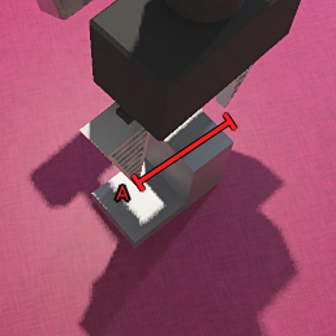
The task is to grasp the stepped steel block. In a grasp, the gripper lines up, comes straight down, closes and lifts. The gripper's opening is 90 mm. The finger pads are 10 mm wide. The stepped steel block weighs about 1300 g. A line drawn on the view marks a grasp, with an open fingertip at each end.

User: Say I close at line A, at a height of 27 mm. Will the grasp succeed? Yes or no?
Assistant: Yes
